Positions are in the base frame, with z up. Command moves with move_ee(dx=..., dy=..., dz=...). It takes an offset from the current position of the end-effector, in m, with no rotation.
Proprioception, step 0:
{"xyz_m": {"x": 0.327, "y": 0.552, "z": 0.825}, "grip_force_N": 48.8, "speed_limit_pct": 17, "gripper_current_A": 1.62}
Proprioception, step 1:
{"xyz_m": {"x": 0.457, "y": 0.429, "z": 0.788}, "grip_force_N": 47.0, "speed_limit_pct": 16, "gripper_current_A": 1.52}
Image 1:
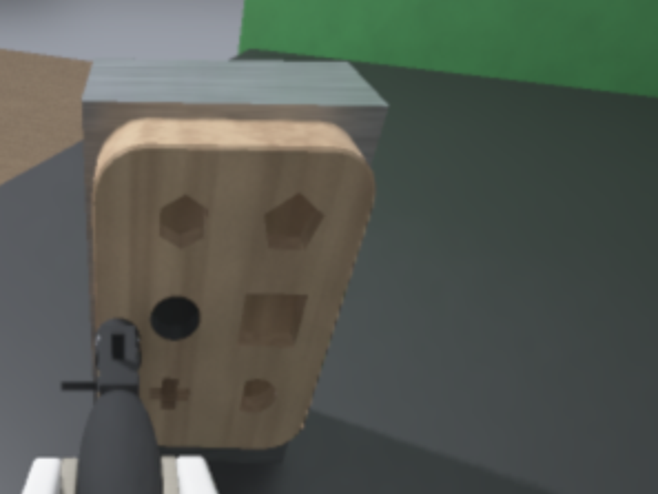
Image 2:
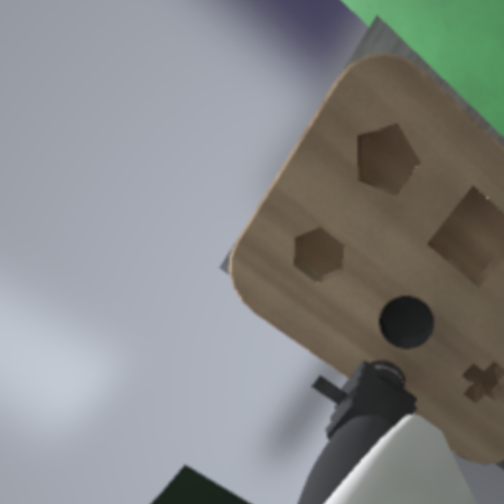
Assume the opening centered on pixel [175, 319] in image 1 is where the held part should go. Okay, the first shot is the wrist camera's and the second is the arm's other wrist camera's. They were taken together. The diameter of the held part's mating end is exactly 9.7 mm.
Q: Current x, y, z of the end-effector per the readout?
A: {"x": 0.457, "y": 0.429, "z": 0.788}
